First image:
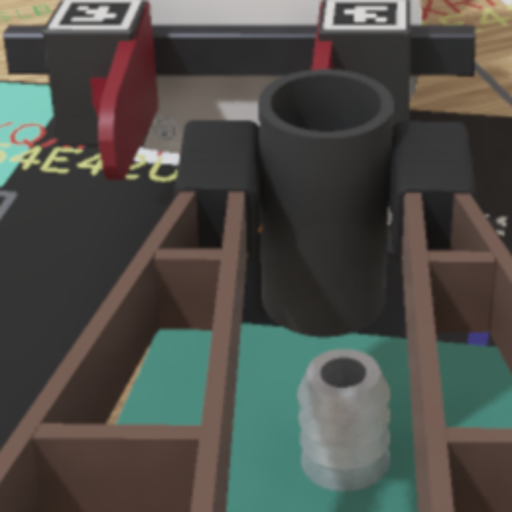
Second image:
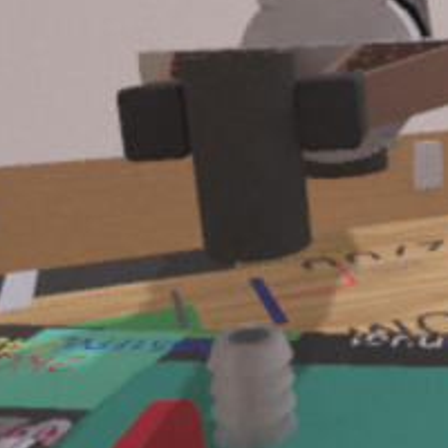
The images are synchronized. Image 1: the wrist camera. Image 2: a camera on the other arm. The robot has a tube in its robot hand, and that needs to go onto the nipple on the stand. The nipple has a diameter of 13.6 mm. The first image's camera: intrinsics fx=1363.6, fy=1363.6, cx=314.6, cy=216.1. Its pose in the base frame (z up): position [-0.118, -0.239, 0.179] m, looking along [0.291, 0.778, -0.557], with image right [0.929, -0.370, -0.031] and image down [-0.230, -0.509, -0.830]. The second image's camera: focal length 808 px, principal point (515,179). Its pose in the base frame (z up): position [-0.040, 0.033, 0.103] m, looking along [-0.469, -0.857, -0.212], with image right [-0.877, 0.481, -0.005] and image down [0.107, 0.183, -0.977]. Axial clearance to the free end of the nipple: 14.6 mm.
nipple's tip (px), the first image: (343,372)
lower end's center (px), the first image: (323,299)
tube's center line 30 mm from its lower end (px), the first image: (325,112)
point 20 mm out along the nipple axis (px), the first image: (340,260)
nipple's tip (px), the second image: (248,335)
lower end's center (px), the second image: (259,248)
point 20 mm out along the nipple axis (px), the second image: (239,219)
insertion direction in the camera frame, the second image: [0.01, 0.98, 0.21]
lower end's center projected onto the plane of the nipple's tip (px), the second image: (265,331)
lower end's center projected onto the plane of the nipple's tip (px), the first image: (326,379)
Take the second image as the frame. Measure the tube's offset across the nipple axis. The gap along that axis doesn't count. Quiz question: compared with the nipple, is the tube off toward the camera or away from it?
Away from it
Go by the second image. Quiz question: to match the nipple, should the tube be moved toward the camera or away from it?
Toward it
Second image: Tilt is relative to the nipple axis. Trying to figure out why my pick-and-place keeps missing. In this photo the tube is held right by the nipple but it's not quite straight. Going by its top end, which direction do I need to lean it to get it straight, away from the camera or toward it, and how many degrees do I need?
Toward the camera, 2°
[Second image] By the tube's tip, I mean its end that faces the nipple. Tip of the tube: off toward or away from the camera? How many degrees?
Toward, 2°
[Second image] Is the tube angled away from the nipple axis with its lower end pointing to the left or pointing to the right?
right
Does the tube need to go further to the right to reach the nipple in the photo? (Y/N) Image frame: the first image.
Y
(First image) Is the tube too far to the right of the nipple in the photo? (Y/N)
N
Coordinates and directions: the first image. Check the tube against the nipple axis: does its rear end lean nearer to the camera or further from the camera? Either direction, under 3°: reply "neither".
neither
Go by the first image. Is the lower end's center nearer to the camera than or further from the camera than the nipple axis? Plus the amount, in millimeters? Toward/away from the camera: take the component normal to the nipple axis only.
nearer, 1.4 mm
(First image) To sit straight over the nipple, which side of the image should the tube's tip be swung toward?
Right
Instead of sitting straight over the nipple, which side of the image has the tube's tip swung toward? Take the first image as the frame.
Left
